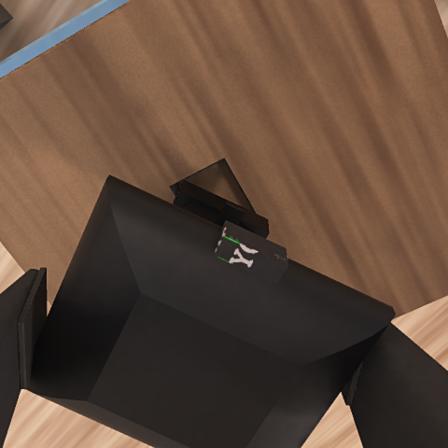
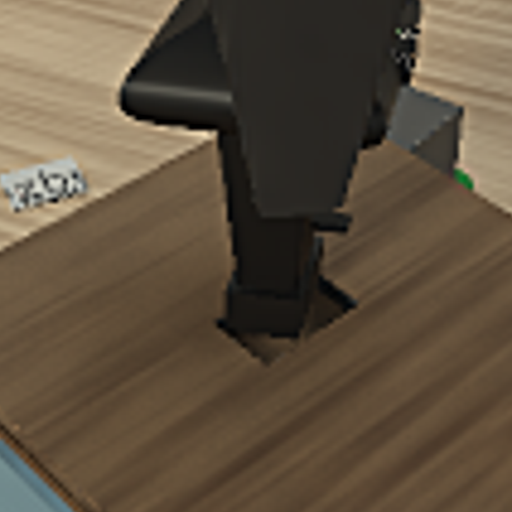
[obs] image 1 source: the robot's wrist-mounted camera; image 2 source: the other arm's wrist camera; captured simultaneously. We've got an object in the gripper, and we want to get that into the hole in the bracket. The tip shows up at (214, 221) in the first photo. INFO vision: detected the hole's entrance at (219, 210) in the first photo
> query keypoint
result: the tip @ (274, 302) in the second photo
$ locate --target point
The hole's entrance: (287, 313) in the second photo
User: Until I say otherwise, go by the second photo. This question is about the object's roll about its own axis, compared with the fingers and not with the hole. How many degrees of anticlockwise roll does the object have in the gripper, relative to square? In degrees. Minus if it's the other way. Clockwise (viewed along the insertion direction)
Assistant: -20
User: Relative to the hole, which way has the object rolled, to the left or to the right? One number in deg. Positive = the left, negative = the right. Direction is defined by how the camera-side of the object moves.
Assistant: -36
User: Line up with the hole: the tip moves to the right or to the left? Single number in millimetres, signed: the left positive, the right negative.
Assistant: -3
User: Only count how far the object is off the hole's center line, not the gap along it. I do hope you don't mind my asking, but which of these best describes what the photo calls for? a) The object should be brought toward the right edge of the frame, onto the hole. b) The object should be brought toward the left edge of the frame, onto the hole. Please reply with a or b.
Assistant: a
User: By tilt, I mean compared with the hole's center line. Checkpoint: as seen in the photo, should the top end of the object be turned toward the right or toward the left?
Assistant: left
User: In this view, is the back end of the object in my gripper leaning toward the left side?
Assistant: No
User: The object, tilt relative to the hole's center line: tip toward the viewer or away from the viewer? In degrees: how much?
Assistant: 8 deg toward
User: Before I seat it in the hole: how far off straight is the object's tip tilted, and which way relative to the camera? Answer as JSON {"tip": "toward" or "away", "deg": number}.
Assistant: {"tip": "toward", "deg": 8}
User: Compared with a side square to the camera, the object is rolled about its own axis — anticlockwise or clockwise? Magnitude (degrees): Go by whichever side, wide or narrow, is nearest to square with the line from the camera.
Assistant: 11 deg clockwise
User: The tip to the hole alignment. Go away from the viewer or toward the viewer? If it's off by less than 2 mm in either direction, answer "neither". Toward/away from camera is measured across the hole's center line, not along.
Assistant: neither
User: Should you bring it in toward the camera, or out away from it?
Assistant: In toward the camera
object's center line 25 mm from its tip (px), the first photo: (208, 260)
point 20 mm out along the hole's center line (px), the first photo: (225, 244)
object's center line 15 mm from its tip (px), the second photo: (276, 246)
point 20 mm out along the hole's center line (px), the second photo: (285, 246)
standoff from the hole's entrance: 2 mm
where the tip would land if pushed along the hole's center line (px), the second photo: (274, 309)
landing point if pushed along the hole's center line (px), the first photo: (213, 217)
